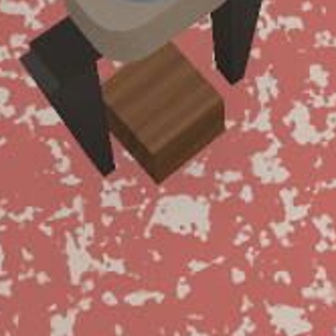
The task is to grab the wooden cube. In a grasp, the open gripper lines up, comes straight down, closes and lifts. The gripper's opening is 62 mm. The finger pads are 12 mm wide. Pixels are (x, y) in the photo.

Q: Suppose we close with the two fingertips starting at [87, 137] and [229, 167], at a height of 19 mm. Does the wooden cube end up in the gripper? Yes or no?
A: No
